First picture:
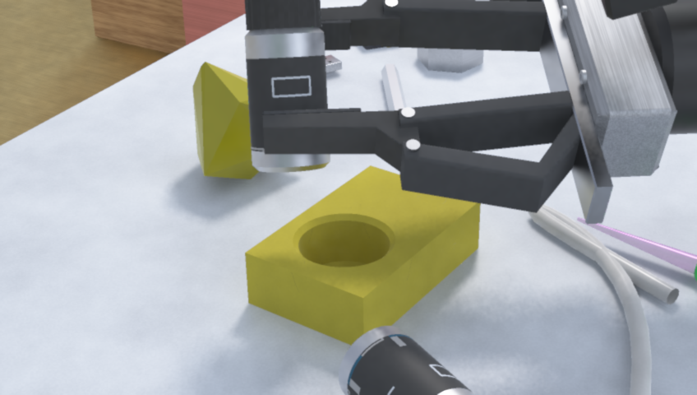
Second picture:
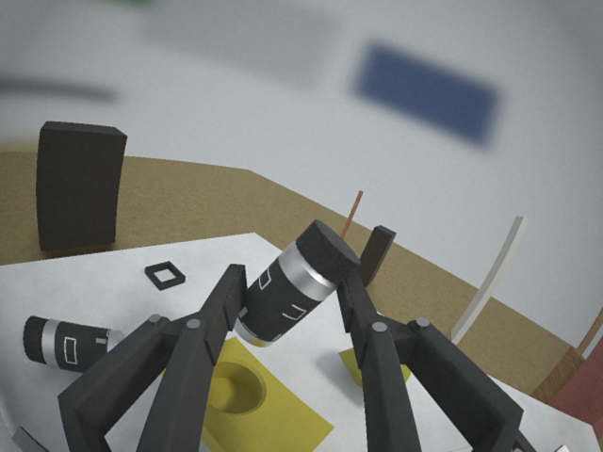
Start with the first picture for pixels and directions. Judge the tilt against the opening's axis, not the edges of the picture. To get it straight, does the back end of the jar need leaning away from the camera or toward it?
Toward the camera
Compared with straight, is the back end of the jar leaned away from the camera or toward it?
Away from the camera
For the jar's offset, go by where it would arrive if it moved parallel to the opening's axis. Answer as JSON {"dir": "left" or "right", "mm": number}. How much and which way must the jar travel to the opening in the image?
{"dir": "right", "mm": 18.4}
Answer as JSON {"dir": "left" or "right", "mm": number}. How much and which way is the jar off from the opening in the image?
{"dir": "left", "mm": 18.4}
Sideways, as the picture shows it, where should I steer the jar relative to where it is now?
Further right
